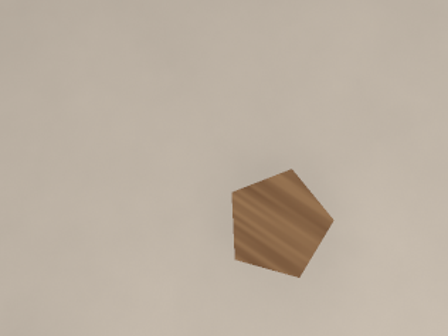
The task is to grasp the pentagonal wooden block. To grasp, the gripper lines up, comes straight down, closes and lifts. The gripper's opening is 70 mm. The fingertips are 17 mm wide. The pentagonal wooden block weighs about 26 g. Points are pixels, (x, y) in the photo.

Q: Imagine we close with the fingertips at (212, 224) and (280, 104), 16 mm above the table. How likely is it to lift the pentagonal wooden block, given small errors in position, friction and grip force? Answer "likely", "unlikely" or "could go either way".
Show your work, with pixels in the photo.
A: Way in: clear.
The fingers overlap it by 10 mm from their tips.
They only catch its edge, so the first finger pushes it aside.
Answer: unlikely
